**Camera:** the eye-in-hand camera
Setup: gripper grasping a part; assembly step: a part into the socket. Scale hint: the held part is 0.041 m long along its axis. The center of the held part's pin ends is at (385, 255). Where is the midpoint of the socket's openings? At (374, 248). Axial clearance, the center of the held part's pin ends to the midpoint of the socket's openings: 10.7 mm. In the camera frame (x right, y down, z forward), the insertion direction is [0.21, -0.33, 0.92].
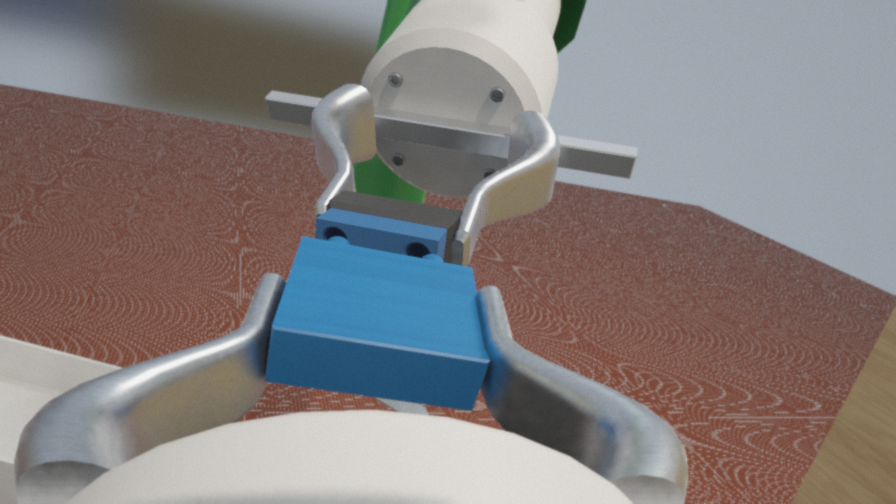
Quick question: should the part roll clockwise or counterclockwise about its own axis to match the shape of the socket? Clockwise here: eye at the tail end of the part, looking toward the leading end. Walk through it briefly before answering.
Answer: Across its leading end, its midline runs from (325, 244) to (443, 266)
Matched to the socket, that would run from (324, 251) to (444, 259)
So it's rolled about 8° clockwise
=> Counterclockwise

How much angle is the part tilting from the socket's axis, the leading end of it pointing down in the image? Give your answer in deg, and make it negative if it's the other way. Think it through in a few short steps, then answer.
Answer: Leading end at (385, 255)
30 mm back along its center line: (380, 333)
If it were straight, that would be at (334, 311)
The difference has a component of 22.2 px down in the image
At about 4.94 px/mm, that's 22.2 / 4.94 = 4.5 mm
Its tail end leans asin(4.5 / 30) = 9° that way, so its leading end points up in the image
=> -9

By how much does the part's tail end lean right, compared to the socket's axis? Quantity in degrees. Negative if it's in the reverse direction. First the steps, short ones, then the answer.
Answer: Leading end at (385, 255)
30 mm back along its center line: (380, 333)
If it were straight, that would be at (334, 311)
The difference has a component of 42.2 px right
At about 5.21 px/mm, that's 42.2 / 5.21 = 8.1 mm
Its tail end leans asin(8.1 / 30) = 16° that way, so its leading end points left
=> +16

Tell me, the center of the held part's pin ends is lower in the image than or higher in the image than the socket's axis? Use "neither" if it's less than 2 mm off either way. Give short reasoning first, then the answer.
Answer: Leading end at (385, 255), socket at (374, 248)
Gap along the axis ≈ 10.7 mm
Pushed straight in, it lands at (398, 240)
Its miss has a component of 9.6 px up in the image
Scale that way ≈ 3.83 px/mm
Offset = 9.6 / 3.83 = 2.5 mm
=> Higher

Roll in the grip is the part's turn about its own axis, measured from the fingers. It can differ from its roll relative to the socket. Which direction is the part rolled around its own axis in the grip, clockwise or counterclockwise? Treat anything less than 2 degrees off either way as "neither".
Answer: Clockwise

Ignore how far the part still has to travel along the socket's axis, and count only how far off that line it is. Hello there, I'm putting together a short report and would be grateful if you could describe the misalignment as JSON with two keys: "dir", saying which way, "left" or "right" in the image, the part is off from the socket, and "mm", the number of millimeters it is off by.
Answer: {"dir": "right", "mm": 6.3}

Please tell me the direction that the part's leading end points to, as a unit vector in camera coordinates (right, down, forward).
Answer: [-0.06, -0.48, 0.88]

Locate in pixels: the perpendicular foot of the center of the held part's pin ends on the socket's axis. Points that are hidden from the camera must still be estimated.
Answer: (359, 263)
